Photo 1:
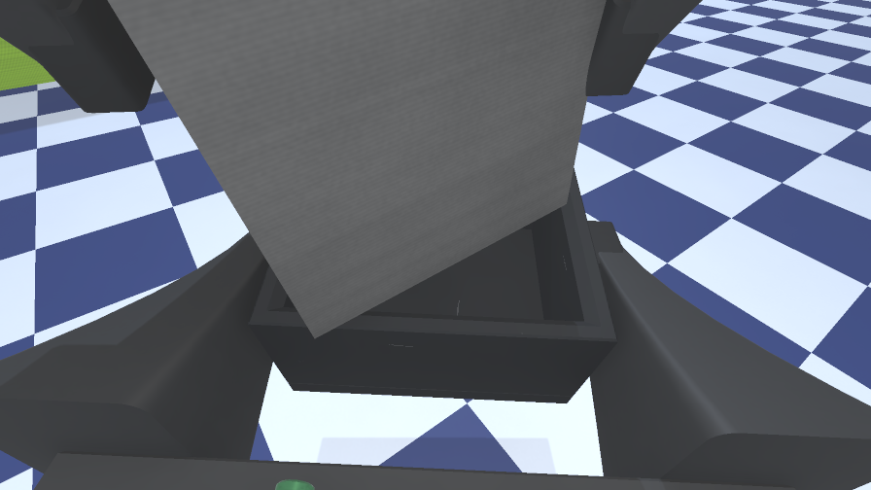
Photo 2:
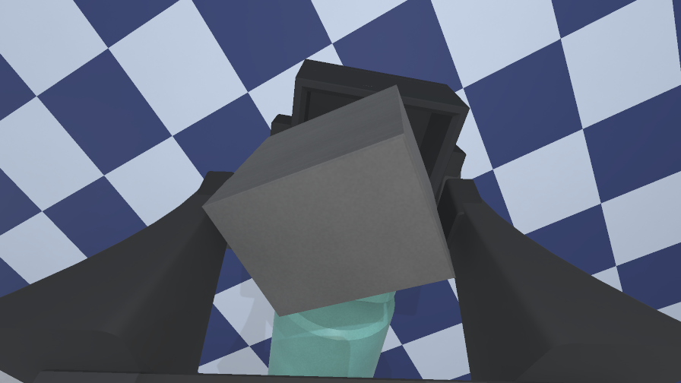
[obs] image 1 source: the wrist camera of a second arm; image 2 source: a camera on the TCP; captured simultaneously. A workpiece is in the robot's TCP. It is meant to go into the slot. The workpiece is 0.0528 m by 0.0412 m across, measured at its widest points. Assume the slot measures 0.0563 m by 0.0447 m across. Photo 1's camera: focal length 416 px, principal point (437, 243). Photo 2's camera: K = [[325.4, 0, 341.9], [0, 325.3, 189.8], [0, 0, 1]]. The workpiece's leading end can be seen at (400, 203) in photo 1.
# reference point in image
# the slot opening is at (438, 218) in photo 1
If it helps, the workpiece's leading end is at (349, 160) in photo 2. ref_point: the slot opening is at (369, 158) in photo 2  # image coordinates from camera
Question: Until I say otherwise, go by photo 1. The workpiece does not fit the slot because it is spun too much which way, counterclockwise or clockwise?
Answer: counterclockwise
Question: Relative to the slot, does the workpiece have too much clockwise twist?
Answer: No.
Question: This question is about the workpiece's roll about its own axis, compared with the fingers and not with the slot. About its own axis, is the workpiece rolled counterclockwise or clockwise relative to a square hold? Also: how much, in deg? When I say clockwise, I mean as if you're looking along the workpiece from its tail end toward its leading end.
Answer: Counterclockwise, 25 degrees
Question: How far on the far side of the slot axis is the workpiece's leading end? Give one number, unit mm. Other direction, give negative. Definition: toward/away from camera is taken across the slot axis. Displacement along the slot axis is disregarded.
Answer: 0.5
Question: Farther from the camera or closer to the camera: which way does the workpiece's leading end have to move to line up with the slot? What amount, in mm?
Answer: Closer, 0.5 mm
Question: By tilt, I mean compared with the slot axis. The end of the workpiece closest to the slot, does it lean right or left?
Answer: It leans right.
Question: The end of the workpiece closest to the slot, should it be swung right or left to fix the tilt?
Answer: It should be swung left.
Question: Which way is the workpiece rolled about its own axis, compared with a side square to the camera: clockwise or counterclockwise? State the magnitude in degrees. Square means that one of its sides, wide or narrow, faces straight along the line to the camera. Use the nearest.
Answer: Counterclockwise, 20 degrees
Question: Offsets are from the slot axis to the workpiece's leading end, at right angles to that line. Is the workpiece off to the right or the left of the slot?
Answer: It's off to the left.
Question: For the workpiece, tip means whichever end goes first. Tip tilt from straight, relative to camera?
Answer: 3° toward the camera.
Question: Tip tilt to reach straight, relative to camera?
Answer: 3° away from the camera.
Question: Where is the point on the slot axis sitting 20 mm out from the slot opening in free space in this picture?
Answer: (442, 143)
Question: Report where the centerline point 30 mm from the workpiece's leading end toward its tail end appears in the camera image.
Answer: (371, 61)
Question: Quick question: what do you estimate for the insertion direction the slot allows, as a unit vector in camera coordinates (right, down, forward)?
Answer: [-0.03, 0.63, 0.78]
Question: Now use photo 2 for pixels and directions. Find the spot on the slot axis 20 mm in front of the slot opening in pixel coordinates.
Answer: (372, 183)
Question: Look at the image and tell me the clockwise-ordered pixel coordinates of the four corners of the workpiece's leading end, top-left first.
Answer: (270, 137), (395, 86), (428, 182), (314, 218)
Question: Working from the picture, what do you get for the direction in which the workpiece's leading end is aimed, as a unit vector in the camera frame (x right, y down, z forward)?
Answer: [0.12, -0.47, 0.87]
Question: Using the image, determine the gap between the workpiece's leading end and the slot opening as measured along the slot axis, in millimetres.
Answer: 4.1 mm
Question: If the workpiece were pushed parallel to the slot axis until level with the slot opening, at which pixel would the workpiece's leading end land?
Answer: (349, 155)
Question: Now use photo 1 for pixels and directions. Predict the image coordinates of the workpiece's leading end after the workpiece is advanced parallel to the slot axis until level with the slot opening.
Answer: (401, 216)
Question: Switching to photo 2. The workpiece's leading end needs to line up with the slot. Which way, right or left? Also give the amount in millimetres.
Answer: Right, 7.8 mm
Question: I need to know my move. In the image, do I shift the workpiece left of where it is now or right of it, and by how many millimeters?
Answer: Right of it, 7.8 mm
